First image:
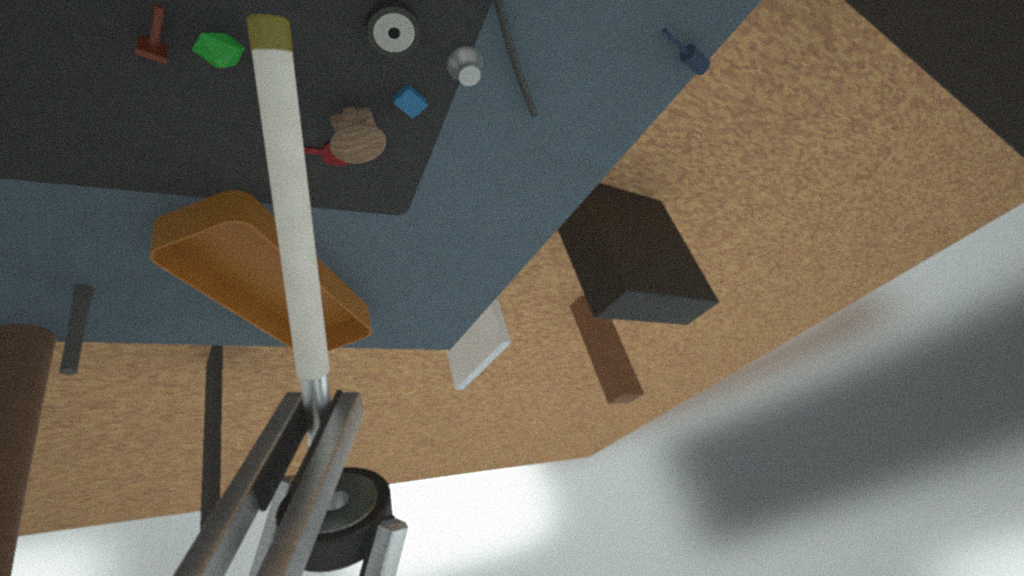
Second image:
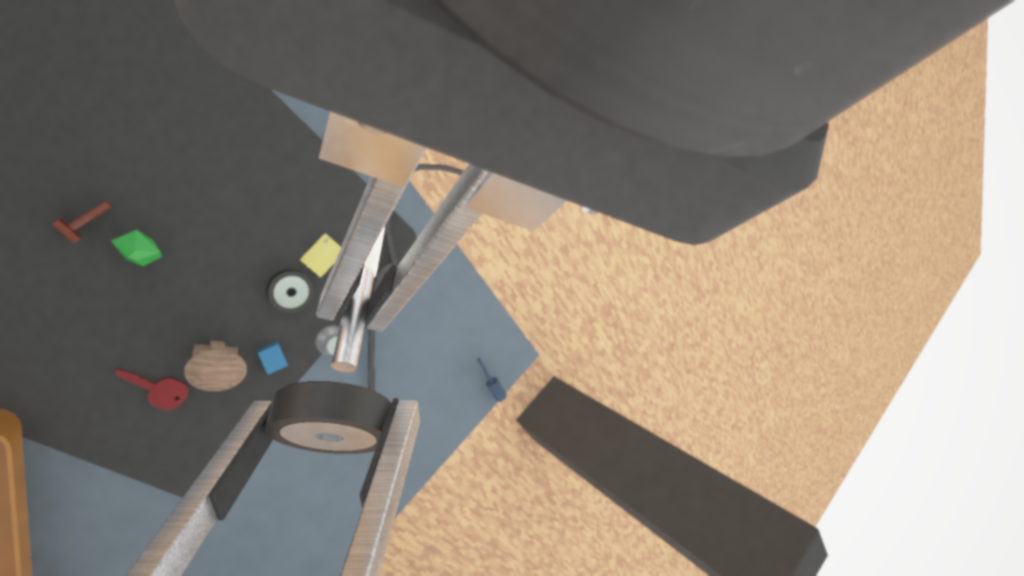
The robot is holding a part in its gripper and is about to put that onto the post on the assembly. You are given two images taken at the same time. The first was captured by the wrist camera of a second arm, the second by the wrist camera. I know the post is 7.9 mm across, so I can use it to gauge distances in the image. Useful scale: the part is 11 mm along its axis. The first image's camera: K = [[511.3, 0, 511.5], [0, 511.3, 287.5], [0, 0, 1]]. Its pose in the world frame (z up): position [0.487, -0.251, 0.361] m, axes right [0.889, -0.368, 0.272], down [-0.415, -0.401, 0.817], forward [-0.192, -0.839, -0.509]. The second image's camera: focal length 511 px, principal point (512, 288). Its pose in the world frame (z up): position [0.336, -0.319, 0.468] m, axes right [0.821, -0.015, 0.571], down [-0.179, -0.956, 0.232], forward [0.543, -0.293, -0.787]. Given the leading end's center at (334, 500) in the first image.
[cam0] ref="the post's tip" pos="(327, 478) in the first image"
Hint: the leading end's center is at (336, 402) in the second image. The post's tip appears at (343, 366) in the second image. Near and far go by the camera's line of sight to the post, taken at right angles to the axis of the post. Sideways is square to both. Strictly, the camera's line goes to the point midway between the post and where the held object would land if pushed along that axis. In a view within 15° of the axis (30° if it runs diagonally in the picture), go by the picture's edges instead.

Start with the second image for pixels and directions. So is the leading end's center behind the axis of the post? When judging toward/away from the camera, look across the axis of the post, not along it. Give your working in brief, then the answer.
The second image: leading end at (336, 402), post at (343, 366)
The first image: leading end at (334, 500), post at (327, 478)
Let g be the gap along the axis, d the offset away from the second image's camera, and s the offset to the right in the second image
s ≈ -0.1 mm
In the second image it looks 11.4 mm out along the axis: 0.92 g + 0.4 d = 11.4
In the first image it looks 7.4 mm out along the axis: 0.81 g - 0.5 d + 0.29 s = 7.4
Solving: g = 11.1 mm, d = 3.1 mm
So: yes
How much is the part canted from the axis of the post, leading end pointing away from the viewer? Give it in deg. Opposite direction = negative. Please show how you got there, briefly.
If it were straight, the part would be seen about 70° from end-on
It's seen about 71° from end-on
Its back end leans 71 - 70 = 1° away from the viewer, so its leading end points toward the viewer
So: -1
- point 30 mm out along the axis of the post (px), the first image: (336, 553)
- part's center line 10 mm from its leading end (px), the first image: (338, 524)
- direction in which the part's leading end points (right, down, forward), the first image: [0.00, -0.95, -0.31]
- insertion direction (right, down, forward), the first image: [0.00, -0.95, -0.30]
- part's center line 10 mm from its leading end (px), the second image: (330, 433)
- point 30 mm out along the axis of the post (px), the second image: (324, 460)
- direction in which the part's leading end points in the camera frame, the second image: [0.00, -0.84, 0.55]
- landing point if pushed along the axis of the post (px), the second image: (342, 370)
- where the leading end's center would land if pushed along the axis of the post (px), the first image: (331, 472)
